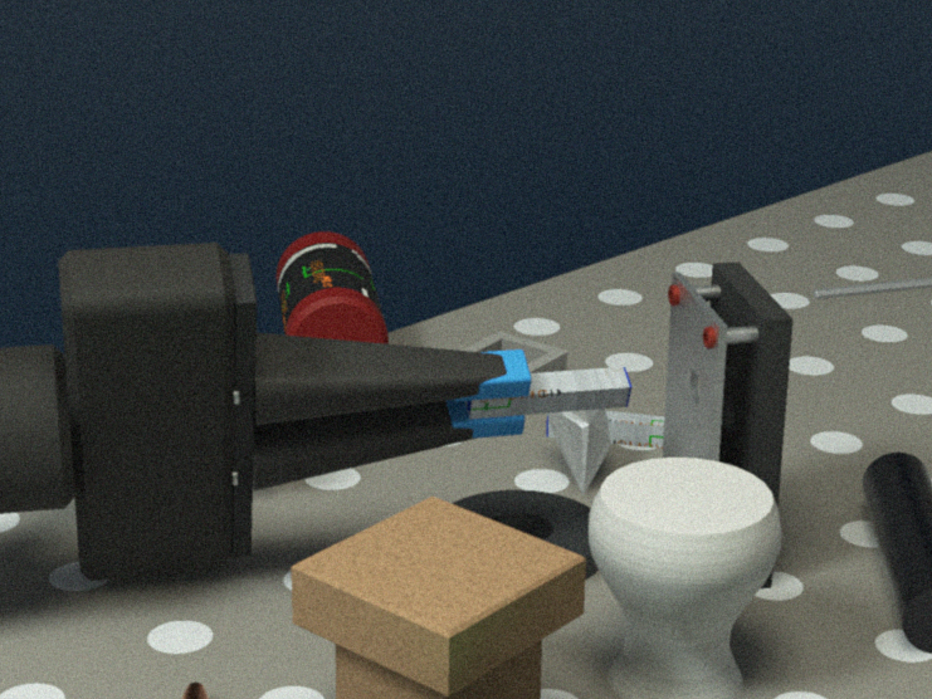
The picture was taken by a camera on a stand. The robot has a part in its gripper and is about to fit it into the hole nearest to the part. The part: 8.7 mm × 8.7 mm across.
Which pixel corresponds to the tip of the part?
[626, 386]

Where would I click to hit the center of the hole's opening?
[694, 387]

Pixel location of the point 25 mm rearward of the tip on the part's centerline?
[546, 392]

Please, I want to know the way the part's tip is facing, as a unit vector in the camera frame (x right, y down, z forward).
[0.96, -0.07, 0.26]

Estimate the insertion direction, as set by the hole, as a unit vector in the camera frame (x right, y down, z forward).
[0.96, -0.07, 0.26]

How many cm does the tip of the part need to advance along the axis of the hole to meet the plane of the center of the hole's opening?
2.06 cm

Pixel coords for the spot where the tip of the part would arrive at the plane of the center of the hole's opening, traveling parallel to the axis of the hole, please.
[691, 382]

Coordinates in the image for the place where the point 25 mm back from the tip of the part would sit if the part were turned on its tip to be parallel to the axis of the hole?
[546, 392]

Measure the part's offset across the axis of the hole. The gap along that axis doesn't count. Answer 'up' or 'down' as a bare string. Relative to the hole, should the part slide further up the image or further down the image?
down

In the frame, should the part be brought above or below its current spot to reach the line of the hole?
Below

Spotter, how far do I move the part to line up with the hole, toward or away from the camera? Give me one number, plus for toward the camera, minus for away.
+3.5 mm

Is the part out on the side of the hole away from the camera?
Yes

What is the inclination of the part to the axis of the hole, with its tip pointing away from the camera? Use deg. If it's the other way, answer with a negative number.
0

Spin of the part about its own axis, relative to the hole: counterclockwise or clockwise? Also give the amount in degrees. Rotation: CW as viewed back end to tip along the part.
clockwise, 22°

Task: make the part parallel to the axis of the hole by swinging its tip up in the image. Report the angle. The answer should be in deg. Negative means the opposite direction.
0
